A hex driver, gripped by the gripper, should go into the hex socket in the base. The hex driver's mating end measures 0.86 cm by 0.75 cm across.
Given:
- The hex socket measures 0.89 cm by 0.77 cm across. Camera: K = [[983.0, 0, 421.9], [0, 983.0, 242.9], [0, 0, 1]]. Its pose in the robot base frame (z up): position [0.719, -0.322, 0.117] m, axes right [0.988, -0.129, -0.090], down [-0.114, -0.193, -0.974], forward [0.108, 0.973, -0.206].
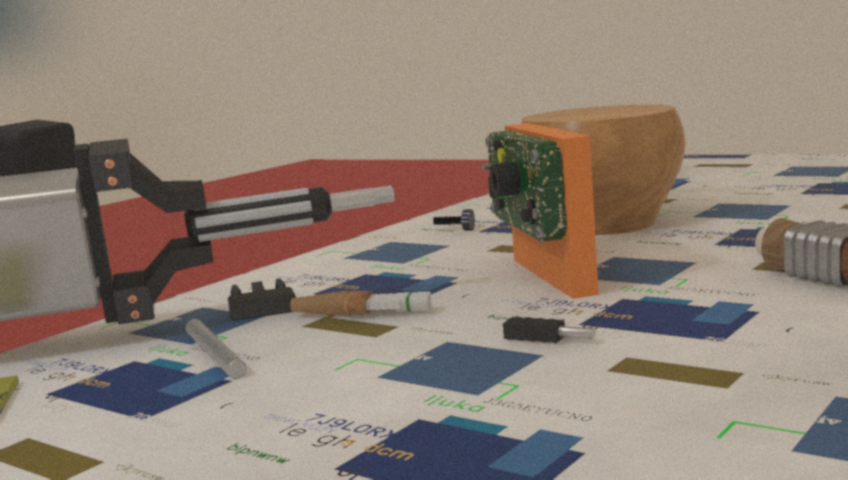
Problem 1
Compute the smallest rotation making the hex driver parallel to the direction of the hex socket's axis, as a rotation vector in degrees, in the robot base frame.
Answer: [0, 2, 1]

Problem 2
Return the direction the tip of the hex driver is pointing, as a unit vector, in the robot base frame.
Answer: [1.00, 0.06, 0.03]

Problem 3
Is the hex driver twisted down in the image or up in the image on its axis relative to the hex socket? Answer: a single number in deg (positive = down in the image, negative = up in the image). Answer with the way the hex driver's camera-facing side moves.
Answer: -2

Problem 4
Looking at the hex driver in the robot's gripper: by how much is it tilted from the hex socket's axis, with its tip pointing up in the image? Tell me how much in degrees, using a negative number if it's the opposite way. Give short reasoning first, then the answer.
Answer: Tip at (393,193)
50 mm back along its center line: (291,208)
If it were straight, that would be at (291,206)
The difference has a component of 2.7 px down in the image
At about 2.08 px/mm, that's 2.7 / 2.08 = 1.3 mm
Its tail end leans asin(1.3 / 50) = 1° that way, so its tip points up in the image
So: 1

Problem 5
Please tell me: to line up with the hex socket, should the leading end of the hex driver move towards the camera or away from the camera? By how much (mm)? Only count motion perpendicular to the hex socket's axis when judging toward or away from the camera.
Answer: Away, 1.4 mm

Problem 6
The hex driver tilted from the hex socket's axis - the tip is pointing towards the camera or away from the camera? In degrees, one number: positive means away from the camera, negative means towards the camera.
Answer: -2

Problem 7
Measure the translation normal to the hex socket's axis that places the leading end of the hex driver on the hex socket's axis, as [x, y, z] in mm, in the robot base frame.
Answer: [-0.1, 1.3, -0.3]
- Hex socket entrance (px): (494,181)
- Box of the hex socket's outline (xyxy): [491, 173, 496, 189]
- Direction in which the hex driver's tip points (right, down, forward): [0.97, -0.16, 0.16]
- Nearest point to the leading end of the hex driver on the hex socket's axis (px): (392,193)
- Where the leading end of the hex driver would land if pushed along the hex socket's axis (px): (495,180)
